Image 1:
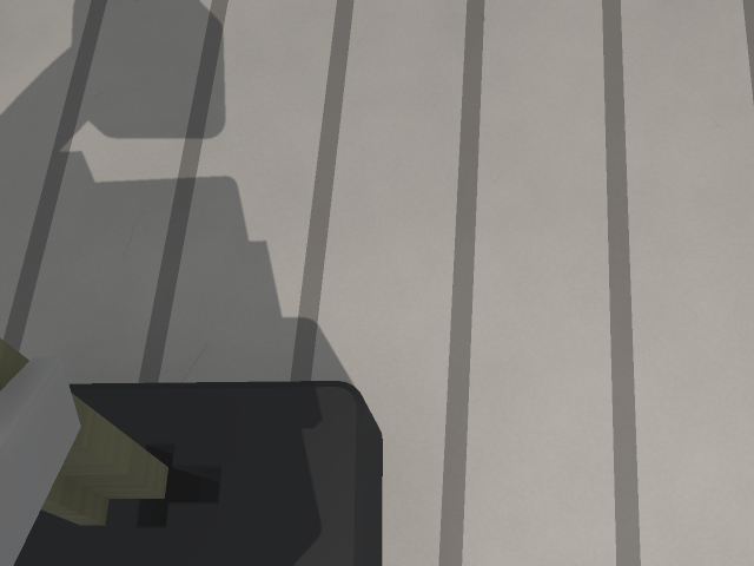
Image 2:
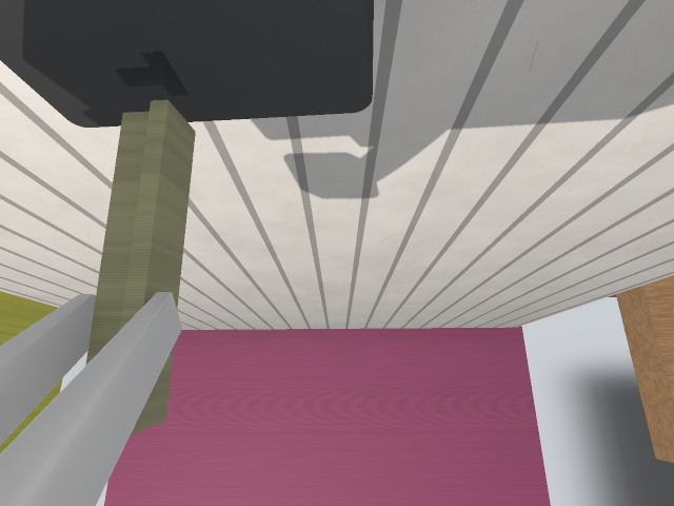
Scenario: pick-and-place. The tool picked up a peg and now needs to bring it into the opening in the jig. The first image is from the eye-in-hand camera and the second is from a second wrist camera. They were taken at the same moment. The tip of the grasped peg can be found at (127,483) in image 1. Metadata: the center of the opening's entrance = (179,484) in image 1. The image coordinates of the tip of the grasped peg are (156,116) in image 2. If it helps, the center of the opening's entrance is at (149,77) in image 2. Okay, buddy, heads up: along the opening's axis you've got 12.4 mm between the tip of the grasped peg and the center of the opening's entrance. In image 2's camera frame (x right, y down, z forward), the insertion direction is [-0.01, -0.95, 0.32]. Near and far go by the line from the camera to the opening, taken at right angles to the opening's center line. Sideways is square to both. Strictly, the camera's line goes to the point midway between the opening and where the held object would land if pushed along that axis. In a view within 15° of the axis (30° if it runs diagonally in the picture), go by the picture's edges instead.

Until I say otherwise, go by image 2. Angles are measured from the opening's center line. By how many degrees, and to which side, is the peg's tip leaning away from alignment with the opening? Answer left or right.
2 degrees, left

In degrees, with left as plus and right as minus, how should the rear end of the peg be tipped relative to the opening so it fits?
+2°

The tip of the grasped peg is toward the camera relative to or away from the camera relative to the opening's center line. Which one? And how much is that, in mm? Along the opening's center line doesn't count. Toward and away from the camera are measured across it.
toward, 3.2 mm

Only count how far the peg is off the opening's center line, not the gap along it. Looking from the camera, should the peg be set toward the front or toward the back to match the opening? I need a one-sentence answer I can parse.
It should be set toward the back.

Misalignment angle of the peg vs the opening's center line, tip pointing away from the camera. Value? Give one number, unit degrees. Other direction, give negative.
-7

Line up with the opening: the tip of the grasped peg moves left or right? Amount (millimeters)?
left, 3.0 mm

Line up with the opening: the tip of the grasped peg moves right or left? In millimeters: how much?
left, 3.0 mm
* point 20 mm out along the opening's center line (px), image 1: (135,472)
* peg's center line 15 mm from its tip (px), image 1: (91,461)
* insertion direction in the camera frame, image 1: [0.09, 0.34, 0.93]
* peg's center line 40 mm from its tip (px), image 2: (134,287)
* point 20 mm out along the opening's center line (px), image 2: (135,147)
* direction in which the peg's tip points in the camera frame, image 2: [0.02, -0.98, 0.21]
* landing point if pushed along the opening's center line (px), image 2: (163,73)
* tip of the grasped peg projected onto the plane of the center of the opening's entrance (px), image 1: (155,490)
